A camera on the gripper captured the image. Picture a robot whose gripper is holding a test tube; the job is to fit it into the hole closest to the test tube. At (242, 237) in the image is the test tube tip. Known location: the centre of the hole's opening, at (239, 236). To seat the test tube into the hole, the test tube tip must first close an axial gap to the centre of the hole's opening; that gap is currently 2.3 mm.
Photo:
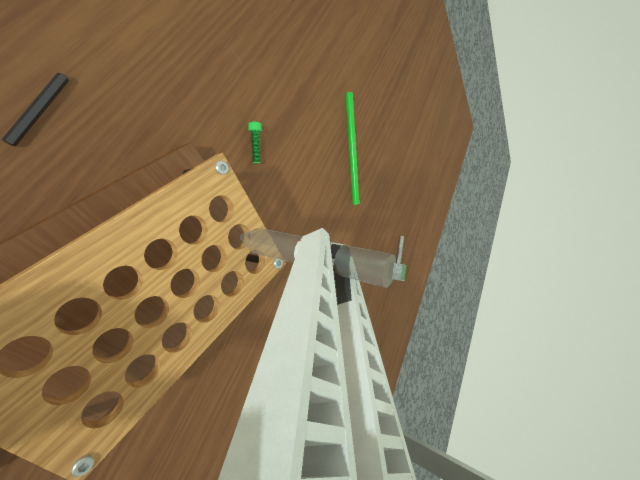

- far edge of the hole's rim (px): (250, 238)
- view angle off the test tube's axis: 42 degrees
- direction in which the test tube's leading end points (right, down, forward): [-0.82, -0.16, 0.56]
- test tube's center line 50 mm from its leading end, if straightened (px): (312, 244)
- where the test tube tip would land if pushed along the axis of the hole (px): (239, 236)
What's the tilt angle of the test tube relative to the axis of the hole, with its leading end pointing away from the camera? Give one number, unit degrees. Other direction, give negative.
-8
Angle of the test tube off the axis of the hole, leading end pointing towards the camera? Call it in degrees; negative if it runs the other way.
+8
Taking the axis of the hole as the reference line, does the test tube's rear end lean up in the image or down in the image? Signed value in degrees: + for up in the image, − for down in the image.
-5
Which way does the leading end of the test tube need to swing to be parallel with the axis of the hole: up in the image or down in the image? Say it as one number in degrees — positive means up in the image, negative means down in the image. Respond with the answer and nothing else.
-5
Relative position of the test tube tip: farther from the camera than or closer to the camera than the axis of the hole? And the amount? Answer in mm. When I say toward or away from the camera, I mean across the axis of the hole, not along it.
farther, 0.1 mm
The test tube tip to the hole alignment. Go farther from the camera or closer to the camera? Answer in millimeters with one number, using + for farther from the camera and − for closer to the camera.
-0.1
